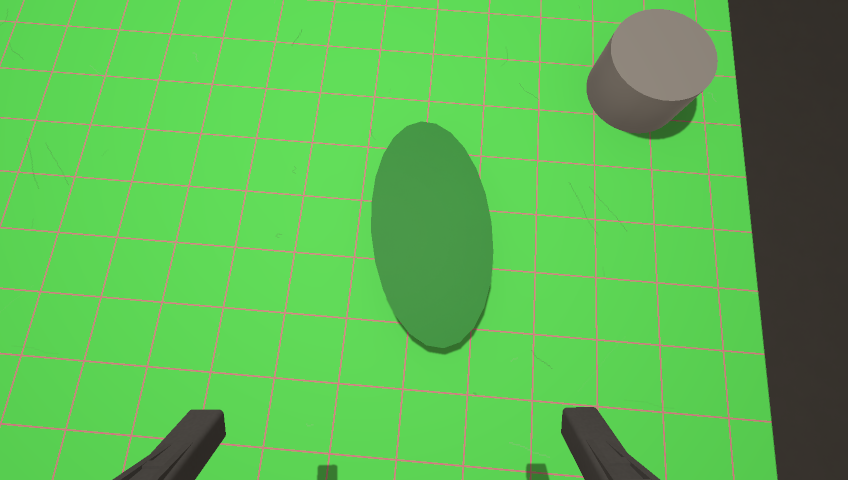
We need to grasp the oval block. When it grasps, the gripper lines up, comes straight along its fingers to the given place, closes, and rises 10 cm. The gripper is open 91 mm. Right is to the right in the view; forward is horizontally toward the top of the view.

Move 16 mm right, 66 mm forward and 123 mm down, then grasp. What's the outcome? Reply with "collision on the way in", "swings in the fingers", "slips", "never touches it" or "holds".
never touches it

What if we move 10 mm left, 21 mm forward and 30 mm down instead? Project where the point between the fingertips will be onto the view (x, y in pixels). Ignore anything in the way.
[371, 344]

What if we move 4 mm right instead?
[407, 421]

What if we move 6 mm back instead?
[393, 444]

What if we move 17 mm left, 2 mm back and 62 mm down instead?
[363, 399]

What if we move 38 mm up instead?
[380, 458]

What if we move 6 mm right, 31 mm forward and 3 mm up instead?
[417, 305]

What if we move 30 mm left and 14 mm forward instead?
[287, 366]

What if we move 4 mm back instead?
[393, 437]
